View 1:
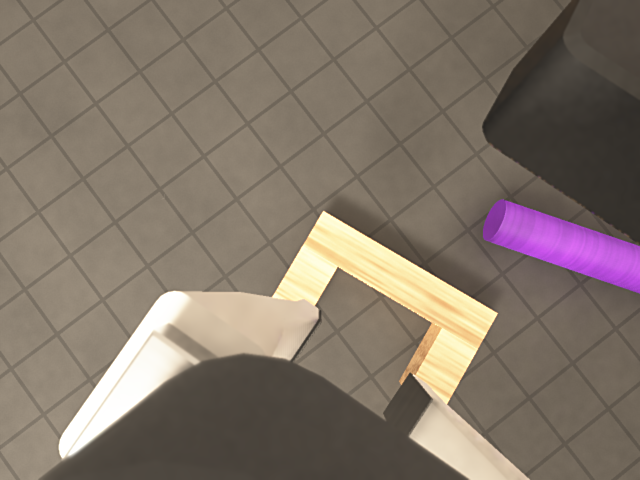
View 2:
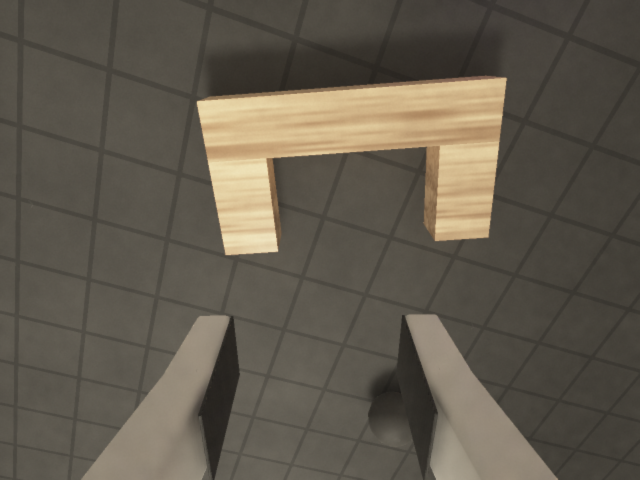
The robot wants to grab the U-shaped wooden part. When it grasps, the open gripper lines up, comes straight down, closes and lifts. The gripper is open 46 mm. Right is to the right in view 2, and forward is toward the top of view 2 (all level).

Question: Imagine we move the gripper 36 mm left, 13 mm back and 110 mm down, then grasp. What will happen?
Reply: It's held firmly, and lifts cleanly.

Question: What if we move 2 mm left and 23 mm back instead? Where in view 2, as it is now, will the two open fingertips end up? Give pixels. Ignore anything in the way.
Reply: (236, 405) and (386, 404)

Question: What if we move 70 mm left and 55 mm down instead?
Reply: (90, 257) and (203, 257)

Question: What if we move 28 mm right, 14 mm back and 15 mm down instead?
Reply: (332, 348) and (470, 347)

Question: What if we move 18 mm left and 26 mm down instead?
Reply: (196, 296) and (330, 295)
